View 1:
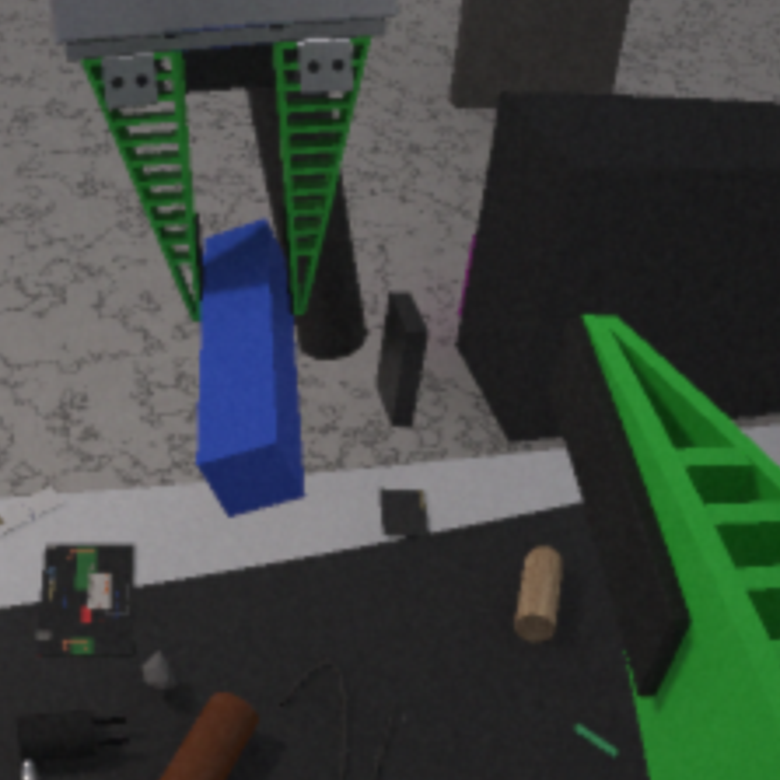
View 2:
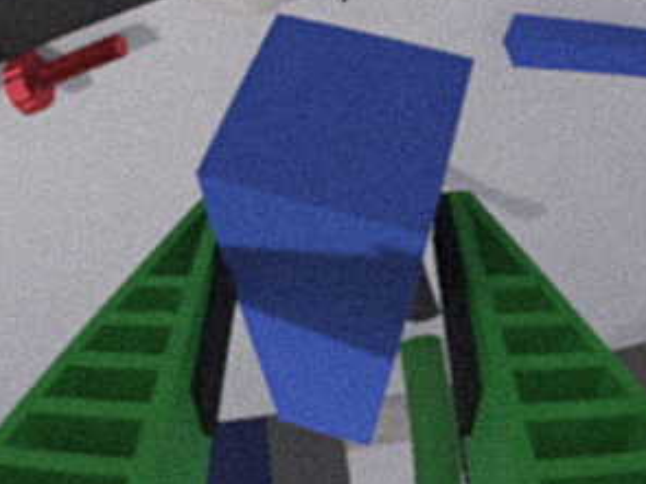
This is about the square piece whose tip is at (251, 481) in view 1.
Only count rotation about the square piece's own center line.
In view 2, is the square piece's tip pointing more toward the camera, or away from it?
away
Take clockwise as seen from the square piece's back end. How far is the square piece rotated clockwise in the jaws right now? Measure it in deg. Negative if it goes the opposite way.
17
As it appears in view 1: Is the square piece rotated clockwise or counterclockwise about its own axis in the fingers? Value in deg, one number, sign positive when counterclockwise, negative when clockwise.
17
